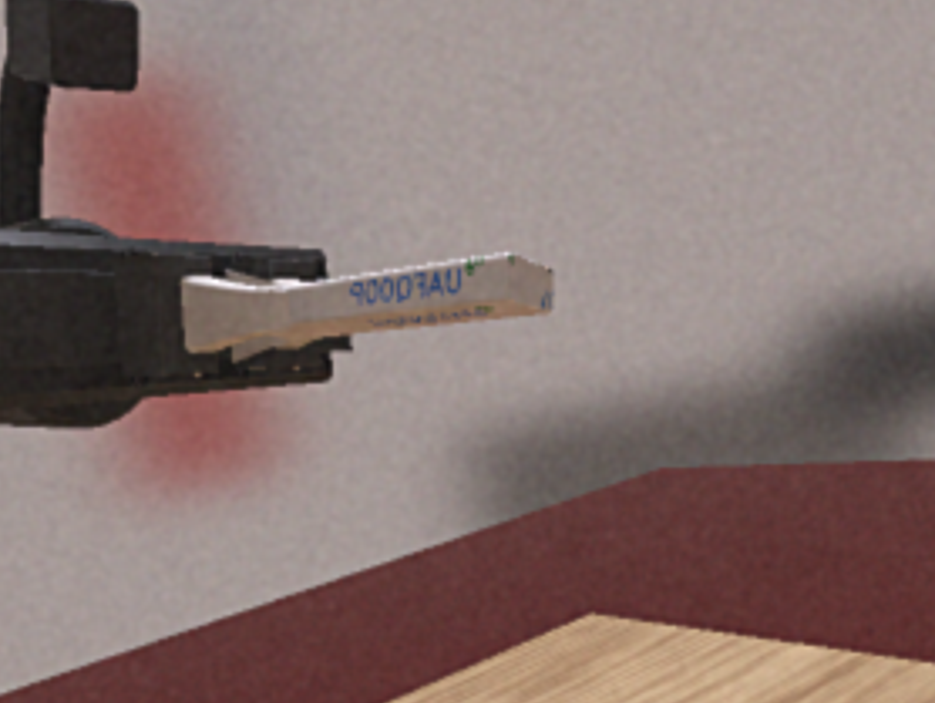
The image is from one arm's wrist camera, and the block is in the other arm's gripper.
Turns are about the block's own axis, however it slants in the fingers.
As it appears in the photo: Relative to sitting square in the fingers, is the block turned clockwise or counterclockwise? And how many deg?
11° clockwise
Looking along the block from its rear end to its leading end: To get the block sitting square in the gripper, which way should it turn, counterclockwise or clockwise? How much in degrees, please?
11° clockwise
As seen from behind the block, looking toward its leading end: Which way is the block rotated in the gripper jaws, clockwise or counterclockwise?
Counterclockwise
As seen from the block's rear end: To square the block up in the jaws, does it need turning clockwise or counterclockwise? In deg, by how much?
11° clockwise
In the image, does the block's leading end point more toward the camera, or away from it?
Toward
